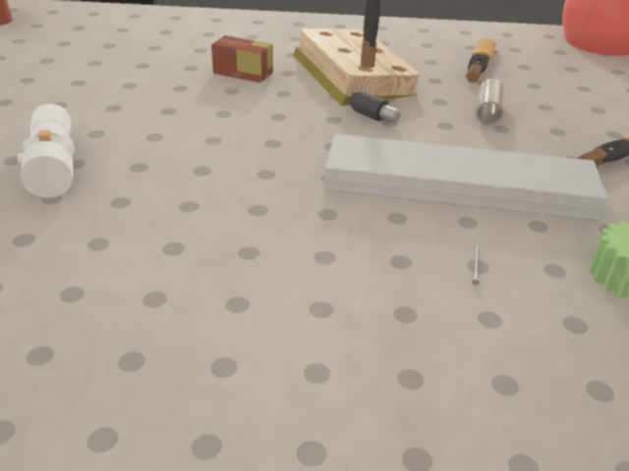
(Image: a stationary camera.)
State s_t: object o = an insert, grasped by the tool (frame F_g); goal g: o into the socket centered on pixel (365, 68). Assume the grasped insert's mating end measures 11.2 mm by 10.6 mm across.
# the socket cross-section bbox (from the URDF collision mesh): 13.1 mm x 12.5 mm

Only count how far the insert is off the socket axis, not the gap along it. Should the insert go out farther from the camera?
Yes
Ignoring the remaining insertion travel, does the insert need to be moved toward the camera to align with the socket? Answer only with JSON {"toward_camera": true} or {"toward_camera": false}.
{"toward_camera": false}
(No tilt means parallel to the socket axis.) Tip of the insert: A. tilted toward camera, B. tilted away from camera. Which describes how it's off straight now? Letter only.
A
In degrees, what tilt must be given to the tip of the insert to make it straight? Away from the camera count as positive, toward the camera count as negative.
+9°
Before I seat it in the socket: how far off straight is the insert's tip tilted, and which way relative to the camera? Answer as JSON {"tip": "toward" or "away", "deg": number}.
{"tip": "toward", "deg": 9}
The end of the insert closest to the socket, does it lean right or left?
It leans right.
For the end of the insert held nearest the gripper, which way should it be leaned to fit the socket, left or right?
right
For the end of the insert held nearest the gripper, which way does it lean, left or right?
left
